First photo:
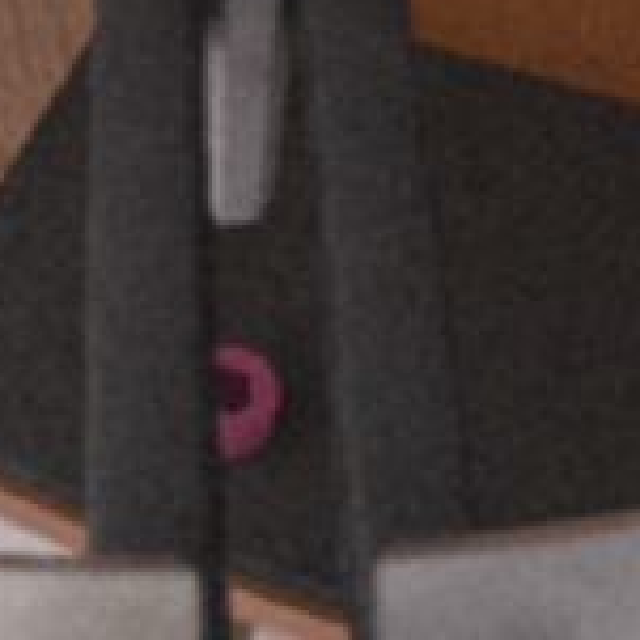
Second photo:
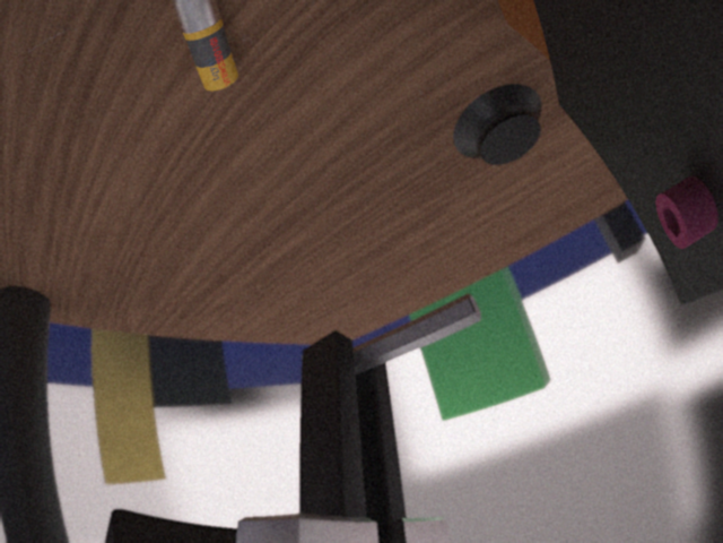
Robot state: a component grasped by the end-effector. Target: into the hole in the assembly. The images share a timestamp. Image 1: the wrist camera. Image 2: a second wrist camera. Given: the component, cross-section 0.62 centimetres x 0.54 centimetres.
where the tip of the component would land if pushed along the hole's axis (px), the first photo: (234, 366)
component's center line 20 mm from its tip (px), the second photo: (393, 344)
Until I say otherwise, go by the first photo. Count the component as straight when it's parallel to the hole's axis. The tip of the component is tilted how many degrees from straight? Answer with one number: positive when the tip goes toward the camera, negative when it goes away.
-3°
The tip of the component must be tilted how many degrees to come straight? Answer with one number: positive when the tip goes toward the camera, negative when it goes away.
+3°
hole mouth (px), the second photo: (671, 221)
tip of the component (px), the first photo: (236, 195)
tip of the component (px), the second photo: (475, 305)
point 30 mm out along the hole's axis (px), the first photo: (227, 289)
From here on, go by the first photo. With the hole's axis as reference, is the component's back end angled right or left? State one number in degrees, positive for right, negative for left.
1
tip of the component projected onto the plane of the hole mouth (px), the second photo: (663, 208)
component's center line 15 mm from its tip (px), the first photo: (241, 113)
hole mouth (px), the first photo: (228, 390)
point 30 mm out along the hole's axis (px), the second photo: (544, 290)
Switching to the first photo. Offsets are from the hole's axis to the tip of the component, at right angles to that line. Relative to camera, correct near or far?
Near
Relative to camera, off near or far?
Far
